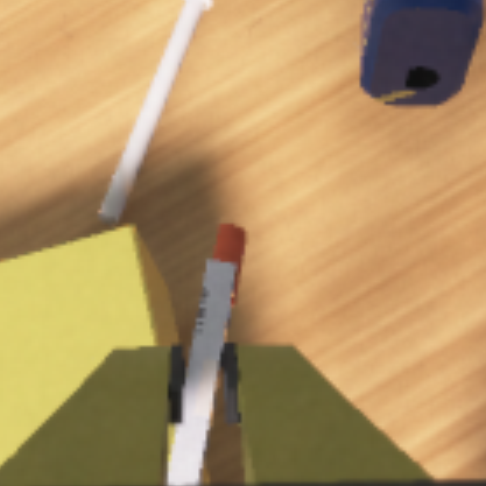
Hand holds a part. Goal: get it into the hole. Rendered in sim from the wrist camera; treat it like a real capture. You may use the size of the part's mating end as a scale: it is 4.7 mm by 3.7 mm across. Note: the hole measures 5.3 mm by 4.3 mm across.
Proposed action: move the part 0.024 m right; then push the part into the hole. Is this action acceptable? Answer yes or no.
No. Tilt the part's rear end 5 deg right, pivoting on its tip. Then make that move, and slide it straight in.

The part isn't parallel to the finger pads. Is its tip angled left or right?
Right
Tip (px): [229, 230]
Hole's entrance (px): [419, 78]
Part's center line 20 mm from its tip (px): [203, 375]
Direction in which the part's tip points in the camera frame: [0.17, -0.94, 0.29]
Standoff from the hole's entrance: 0.023 m
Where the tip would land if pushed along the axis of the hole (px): [241, 74]
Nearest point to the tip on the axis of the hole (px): [415, 237]
